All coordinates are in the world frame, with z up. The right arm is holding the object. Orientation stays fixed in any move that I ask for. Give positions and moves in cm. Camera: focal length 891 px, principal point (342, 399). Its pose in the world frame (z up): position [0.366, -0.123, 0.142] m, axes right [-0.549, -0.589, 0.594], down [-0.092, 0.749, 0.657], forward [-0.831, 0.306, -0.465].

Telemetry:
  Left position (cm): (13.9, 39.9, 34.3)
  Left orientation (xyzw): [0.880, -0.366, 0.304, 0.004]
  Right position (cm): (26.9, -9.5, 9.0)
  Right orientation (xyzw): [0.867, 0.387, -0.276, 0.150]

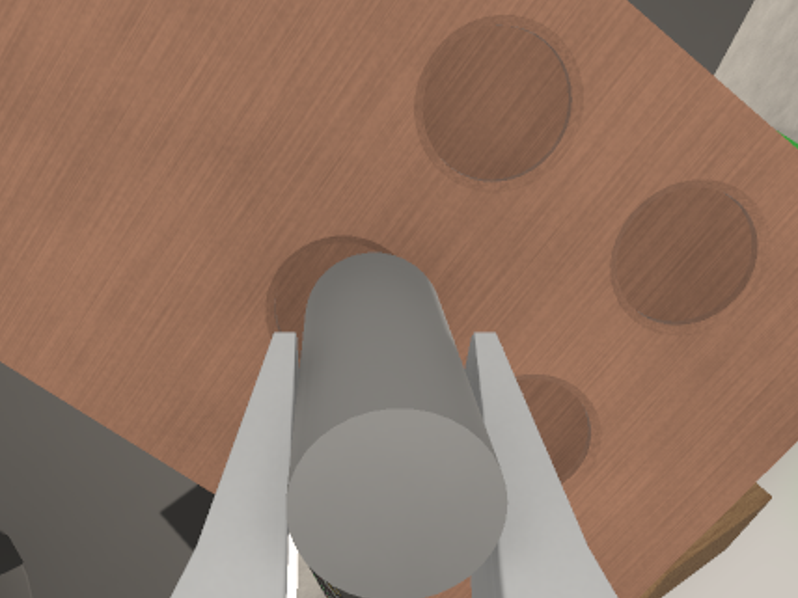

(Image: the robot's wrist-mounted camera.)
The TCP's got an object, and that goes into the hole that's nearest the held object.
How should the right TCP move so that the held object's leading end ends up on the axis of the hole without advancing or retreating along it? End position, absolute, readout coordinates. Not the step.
(27.2, -9.2, 8.7)
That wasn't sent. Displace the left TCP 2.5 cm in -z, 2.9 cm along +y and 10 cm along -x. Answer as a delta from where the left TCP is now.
(-10.0, 2.9, -2.5)
